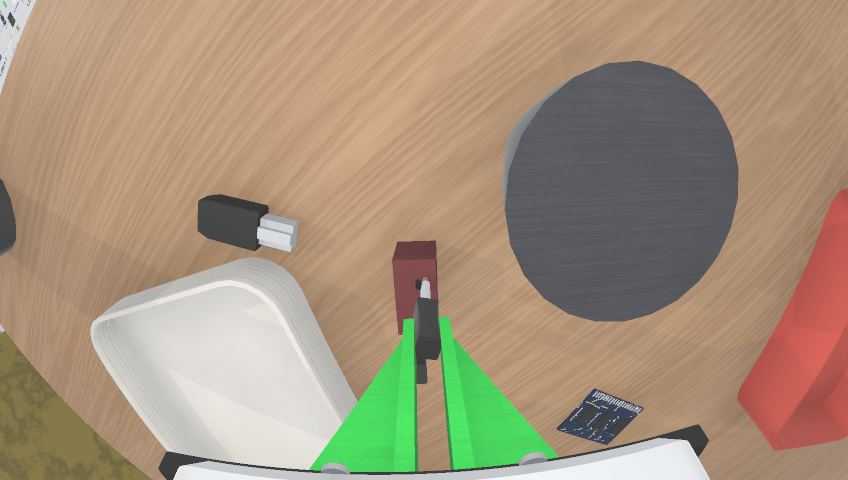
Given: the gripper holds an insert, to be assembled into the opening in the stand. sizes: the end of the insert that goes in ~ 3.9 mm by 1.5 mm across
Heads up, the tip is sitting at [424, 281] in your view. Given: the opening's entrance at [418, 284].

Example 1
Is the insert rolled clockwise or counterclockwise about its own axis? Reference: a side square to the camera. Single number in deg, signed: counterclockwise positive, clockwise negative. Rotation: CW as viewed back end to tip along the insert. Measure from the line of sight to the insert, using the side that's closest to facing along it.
-13
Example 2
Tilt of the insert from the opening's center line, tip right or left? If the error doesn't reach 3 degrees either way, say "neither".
Left
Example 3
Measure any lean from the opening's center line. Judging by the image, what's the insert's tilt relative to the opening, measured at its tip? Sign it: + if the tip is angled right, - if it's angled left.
-4°
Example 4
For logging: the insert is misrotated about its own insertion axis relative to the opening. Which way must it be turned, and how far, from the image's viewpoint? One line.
counterclockwise 13 degrees
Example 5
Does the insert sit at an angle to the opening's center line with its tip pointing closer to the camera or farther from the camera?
Closer
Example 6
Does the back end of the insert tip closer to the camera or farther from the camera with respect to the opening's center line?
Farther
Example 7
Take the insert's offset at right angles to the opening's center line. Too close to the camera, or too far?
Too close.
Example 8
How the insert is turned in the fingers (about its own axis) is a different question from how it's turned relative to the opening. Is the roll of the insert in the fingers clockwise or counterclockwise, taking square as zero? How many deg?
Clockwise, 13 degrees
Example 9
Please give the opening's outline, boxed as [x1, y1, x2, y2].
[415, 279, 421, 289]
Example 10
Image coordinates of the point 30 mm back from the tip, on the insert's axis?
[427, 329]
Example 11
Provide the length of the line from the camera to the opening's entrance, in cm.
14.8 cm
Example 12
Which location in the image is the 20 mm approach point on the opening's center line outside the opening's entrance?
[415, 312]
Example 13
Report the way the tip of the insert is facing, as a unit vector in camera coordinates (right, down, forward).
[-0.03, -0.42, 0.91]
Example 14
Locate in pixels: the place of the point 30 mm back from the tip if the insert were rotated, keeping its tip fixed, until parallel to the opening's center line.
[421, 324]
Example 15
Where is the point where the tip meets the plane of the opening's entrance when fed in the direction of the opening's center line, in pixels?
[424, 280]
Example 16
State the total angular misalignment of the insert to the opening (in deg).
5 degrees
